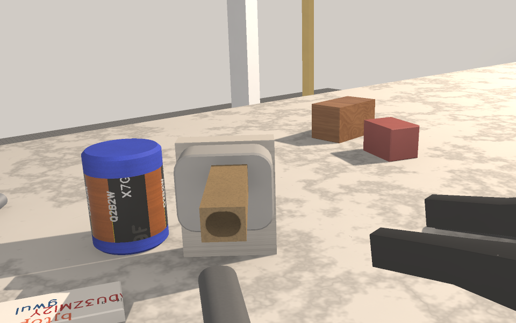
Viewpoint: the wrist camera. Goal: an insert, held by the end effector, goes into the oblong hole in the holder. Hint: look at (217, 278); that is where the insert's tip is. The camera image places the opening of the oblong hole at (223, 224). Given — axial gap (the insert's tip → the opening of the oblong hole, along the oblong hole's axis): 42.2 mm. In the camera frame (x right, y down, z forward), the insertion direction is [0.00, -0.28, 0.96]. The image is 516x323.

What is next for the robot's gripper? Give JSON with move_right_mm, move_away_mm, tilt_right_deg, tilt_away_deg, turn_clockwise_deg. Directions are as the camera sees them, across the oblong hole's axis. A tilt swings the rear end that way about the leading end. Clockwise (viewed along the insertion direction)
{"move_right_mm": -0.8, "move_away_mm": 0.5, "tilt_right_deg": -10, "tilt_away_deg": 3, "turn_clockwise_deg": -2}
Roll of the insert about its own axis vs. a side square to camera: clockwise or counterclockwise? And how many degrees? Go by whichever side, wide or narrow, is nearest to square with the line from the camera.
clockwise, 10 deg
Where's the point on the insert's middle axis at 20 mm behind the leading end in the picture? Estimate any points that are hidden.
(225, 313)
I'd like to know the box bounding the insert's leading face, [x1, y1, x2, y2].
[198, 265, 236, 291]
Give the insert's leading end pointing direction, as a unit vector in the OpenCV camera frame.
[-0.17, -0.26, 0.95]
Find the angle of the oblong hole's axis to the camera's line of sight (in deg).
24 deg
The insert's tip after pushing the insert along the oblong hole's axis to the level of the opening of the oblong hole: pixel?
(225, 224)
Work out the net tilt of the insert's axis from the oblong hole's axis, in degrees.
10 deg
